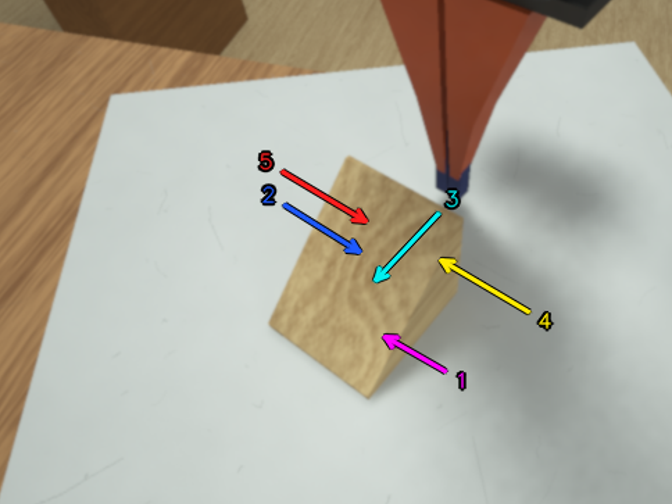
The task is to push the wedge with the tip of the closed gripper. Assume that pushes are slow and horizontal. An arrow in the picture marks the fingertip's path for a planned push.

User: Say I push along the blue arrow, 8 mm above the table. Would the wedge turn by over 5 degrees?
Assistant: Yes.
